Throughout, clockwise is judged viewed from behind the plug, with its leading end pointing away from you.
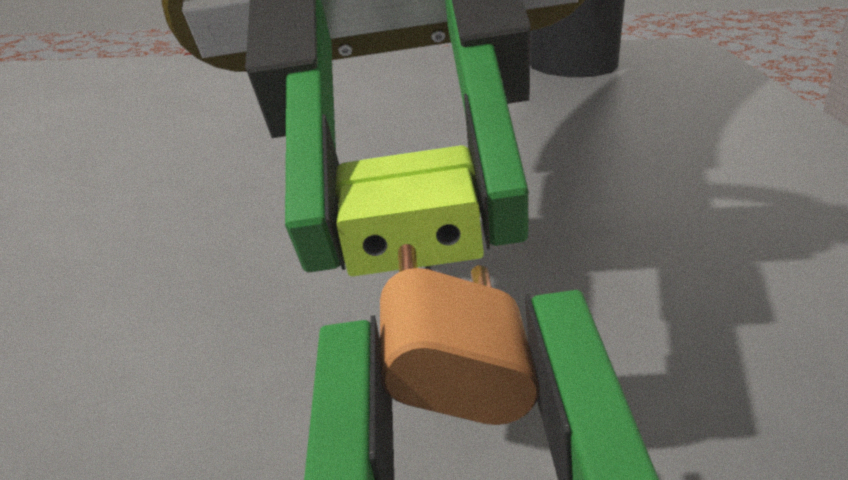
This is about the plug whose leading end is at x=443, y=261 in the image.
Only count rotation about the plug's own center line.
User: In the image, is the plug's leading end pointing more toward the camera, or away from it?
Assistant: Away
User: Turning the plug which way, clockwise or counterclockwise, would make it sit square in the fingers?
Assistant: Counterclockwise
